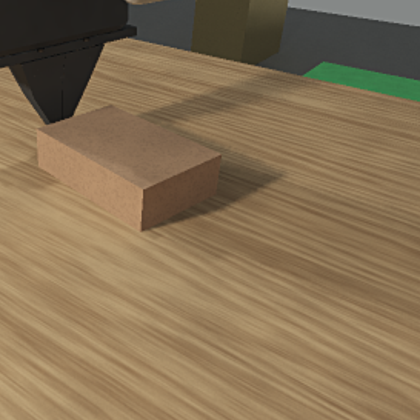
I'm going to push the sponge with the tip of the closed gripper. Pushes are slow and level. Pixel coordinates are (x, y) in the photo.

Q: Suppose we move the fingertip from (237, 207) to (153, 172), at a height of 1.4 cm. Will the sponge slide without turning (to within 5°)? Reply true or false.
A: true
